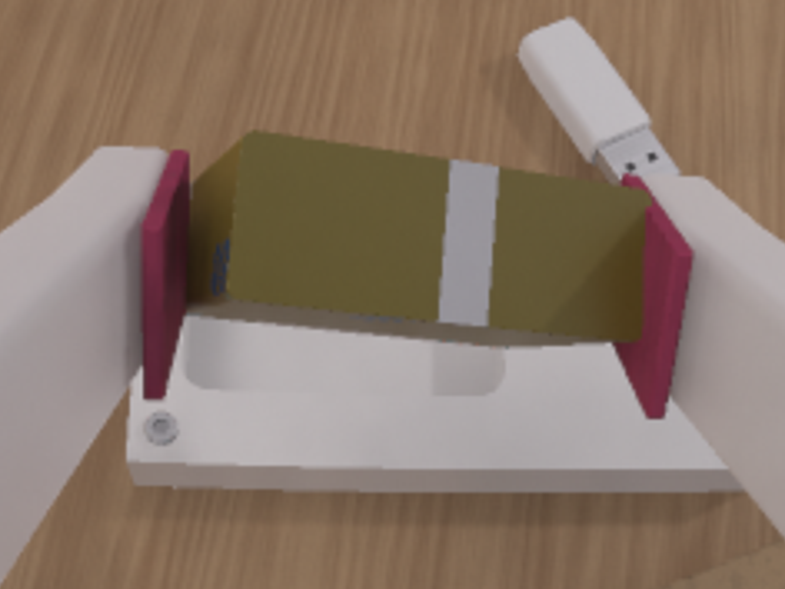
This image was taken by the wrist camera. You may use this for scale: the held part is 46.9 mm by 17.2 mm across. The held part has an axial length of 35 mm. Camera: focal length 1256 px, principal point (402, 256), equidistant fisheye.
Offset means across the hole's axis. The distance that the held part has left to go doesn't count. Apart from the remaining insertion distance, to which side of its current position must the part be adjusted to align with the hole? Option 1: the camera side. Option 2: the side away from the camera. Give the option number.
2

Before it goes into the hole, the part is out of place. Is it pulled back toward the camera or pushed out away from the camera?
Pulled back

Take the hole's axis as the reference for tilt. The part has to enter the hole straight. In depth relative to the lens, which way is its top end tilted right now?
Toward the lens

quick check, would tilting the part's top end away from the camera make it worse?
no

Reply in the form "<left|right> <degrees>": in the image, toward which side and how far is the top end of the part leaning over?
right 16

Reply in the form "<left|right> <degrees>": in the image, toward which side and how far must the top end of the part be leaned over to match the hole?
left 16

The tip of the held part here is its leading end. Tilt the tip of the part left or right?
Right
